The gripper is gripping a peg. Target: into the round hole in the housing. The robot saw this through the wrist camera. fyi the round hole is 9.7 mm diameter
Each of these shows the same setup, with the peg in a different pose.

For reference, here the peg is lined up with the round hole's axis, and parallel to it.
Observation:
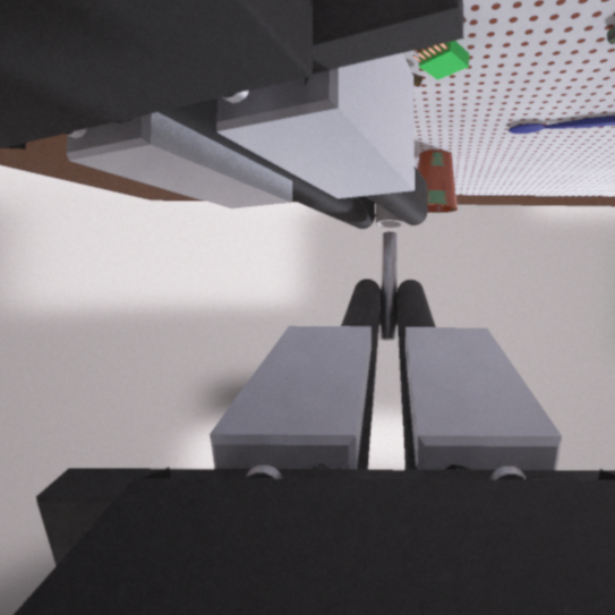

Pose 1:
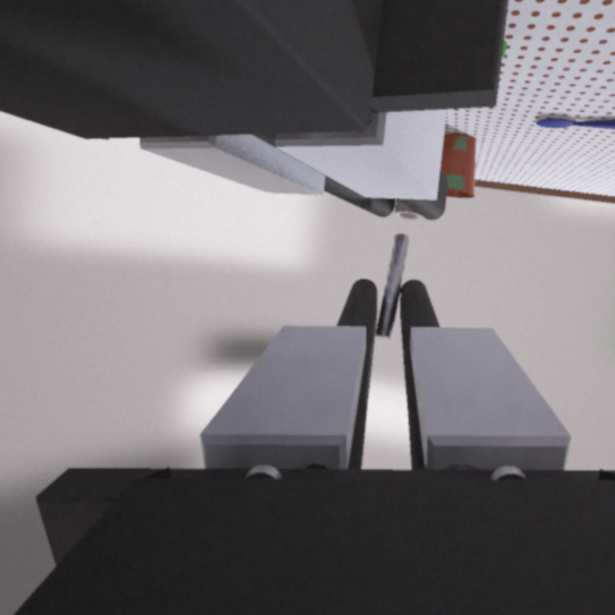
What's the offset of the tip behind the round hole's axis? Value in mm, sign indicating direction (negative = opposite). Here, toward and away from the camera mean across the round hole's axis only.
-4.2
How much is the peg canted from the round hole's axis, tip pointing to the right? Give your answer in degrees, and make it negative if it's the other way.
3
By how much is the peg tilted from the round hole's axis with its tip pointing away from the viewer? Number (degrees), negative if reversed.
11

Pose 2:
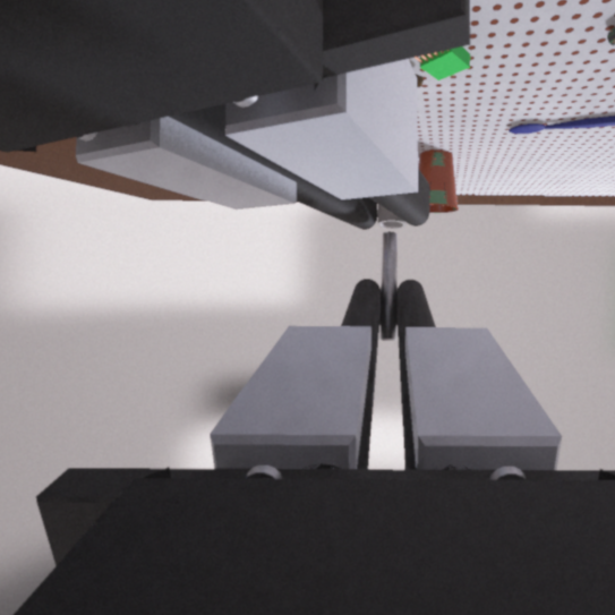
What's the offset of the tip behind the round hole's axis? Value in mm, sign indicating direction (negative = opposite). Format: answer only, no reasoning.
-1.0
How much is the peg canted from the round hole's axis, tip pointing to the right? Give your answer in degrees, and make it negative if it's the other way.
0
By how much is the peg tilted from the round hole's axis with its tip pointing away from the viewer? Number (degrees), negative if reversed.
0

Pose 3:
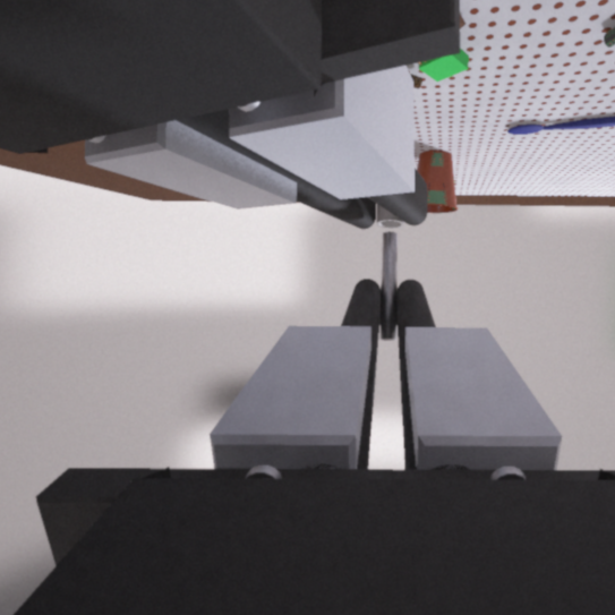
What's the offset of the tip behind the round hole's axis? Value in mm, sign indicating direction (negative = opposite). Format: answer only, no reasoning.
-3.5
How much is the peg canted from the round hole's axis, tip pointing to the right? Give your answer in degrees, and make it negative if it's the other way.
0
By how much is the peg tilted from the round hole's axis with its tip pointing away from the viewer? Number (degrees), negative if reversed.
0

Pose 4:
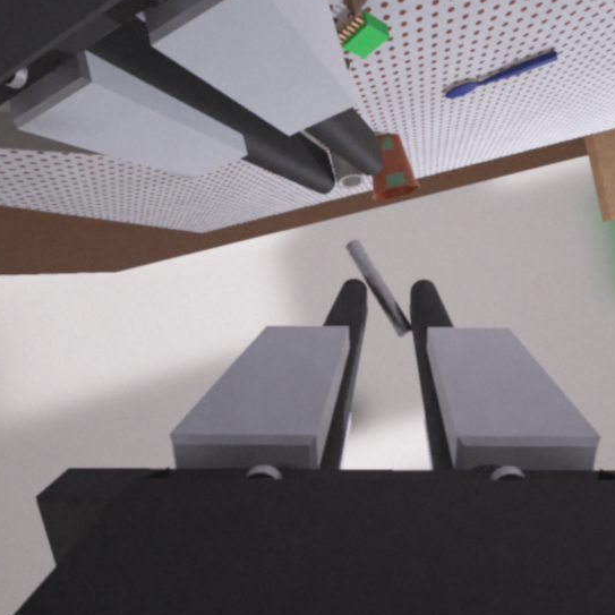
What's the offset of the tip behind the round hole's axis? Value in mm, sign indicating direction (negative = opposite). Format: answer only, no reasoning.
0.7
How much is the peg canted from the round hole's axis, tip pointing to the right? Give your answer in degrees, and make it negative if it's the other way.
-17
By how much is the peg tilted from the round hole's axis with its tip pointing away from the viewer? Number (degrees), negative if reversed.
2

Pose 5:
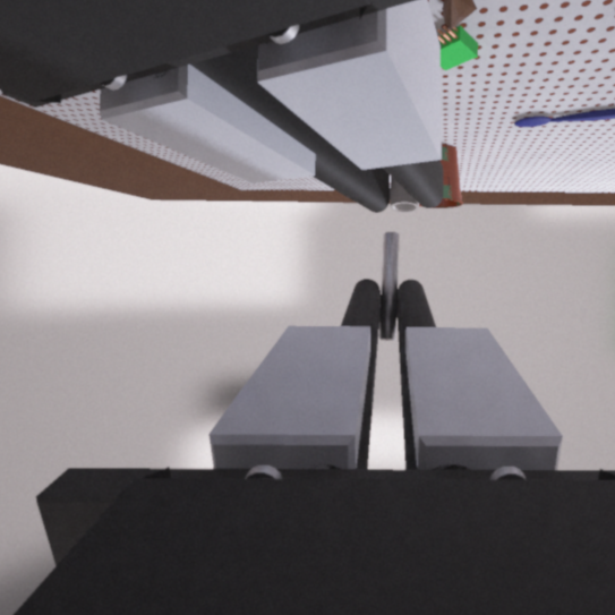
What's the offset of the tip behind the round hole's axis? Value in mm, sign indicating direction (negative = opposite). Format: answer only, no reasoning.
1.9
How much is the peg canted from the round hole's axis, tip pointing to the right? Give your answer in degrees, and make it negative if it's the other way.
1
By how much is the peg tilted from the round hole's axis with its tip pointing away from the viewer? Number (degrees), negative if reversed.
0

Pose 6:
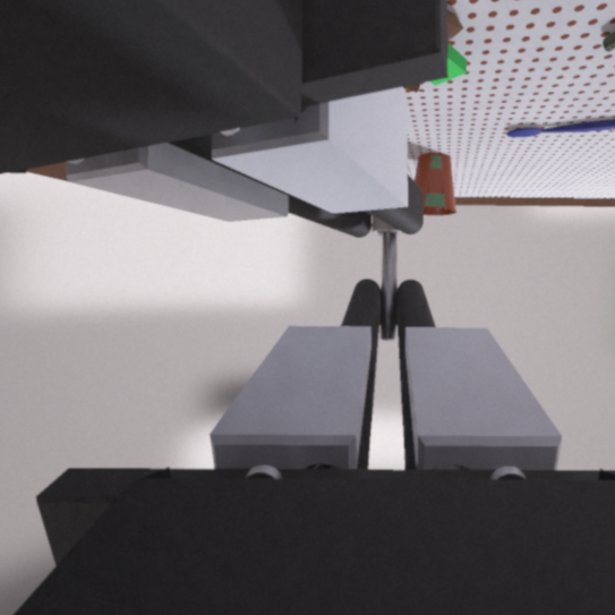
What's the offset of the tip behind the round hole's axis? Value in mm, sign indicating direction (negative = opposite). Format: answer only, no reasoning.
-2.3
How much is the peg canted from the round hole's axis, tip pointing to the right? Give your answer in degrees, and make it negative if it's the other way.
0
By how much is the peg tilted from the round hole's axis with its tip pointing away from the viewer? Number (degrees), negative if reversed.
0

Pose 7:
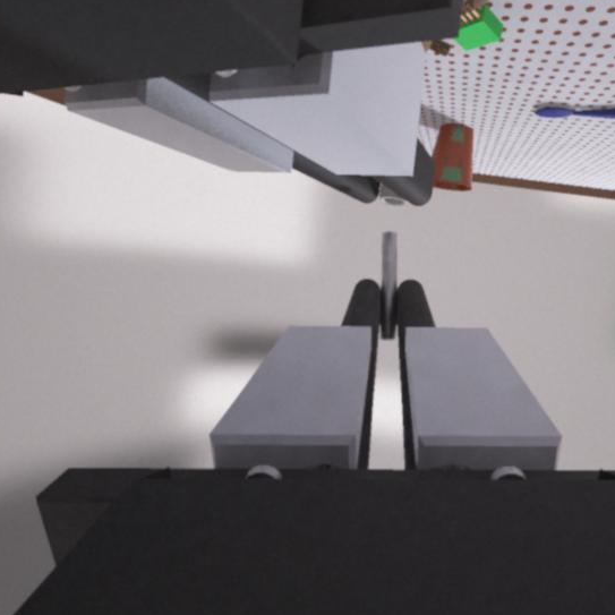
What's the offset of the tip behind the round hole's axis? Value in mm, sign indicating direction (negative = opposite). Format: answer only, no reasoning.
1.8
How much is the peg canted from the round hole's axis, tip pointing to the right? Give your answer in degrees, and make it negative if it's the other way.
-7
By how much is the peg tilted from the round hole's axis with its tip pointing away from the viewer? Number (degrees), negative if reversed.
5
